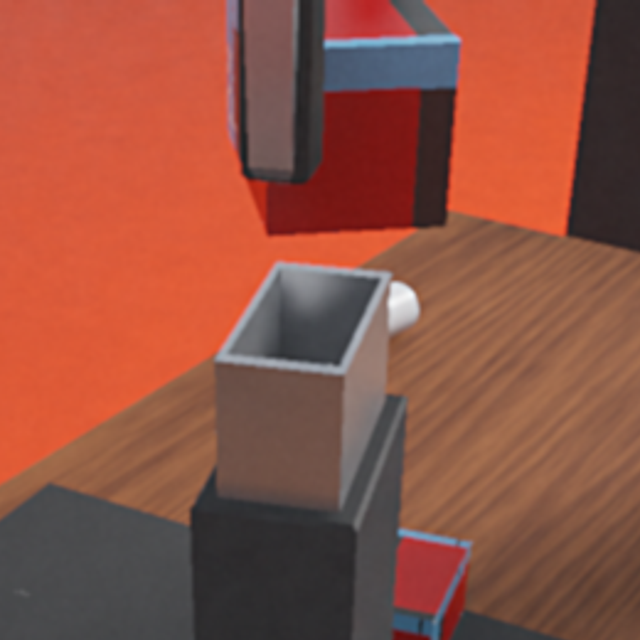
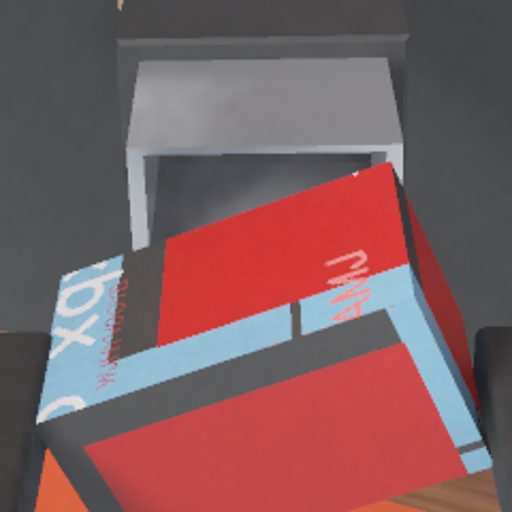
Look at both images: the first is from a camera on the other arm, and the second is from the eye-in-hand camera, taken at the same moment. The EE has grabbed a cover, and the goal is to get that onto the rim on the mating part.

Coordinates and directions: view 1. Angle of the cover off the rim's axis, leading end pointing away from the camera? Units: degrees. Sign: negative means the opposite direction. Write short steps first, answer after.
If it were straight, the cover would be seen about 71° from end-on
It's seen about 71° from end-on
Its back end leans 71 - 71 = 0°
So: 0
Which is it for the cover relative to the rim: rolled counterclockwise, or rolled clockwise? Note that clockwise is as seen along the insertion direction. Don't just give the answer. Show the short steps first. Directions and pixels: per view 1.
Across its leading end, its midline runs from (245, 182) to (412, 174)
Matched to the rim, that would run from (247, 171) to (412, 185)
So it's rolled about 22° counterclockwise
So: Counterclockwise
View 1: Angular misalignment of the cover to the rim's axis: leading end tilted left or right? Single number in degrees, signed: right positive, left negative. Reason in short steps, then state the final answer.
Leading end at (329, 178)
10 mm back along its center line: (331, 88)
If it were straight, that would be at (331, 88)
The difference has a component of 0.0 px right
At about 9.08 px/mm, that's 0.0 / 9.08 = 0.0 mm
Its back end leans asin(0.0 / 10) = 0° that way
So: 0
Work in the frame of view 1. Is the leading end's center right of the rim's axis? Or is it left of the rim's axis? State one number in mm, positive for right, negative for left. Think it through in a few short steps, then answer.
Leading end at (329, 178), rim at (308, 314)
Gap along the axis ≈ 16.5 mm
Pushed straight on, it lands at (325, 314)
Its miss has a component of 17.4 px right
Scale that way ≈ 8.24 px/mm
Offset = 17.4 / 8.24 = 2.1 mm
So: +2.1
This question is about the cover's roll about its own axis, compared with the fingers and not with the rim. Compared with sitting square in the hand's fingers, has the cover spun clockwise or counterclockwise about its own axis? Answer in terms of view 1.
Counterclockwise
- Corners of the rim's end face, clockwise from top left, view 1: (276, 262), (392, 273), (344, 374), (214, 360)
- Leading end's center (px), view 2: (262, 292)
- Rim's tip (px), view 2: (265, 204)
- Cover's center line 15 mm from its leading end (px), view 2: (264, 411)
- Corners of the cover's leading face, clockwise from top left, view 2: (62, 274), (390, 158), (460, 311), (146, 414)
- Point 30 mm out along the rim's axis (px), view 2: (270, 415)
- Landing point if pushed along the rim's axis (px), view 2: (260, 189)
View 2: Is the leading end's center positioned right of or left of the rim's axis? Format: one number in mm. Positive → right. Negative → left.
-0.5
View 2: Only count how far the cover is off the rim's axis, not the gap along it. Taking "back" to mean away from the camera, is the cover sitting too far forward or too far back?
too far forward
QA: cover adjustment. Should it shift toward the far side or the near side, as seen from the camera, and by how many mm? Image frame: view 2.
Far side, 2.1 mm
